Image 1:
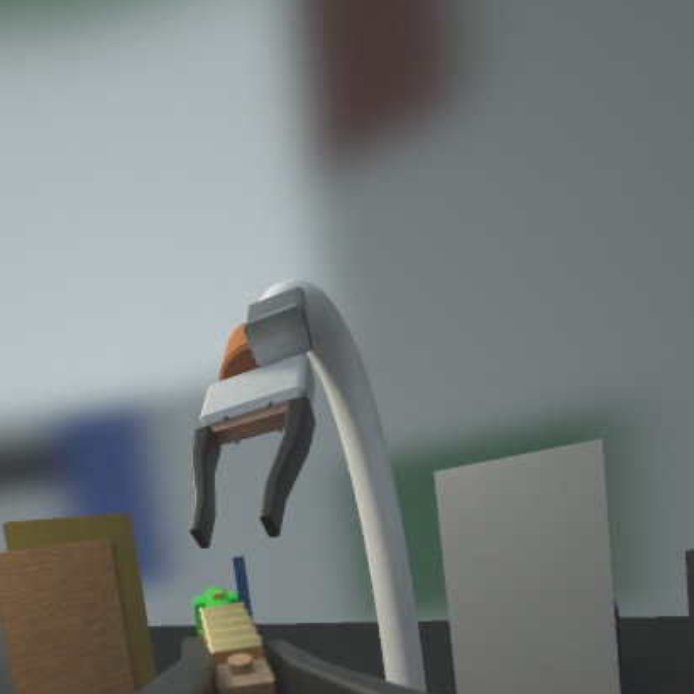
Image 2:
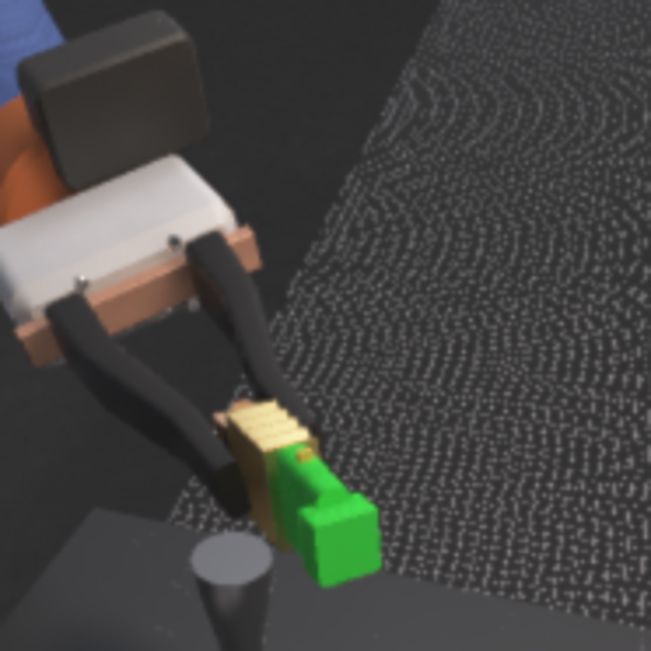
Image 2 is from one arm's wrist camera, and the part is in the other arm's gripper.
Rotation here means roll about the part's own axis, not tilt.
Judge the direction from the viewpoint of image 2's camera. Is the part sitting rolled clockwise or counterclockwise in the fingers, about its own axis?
clockwise
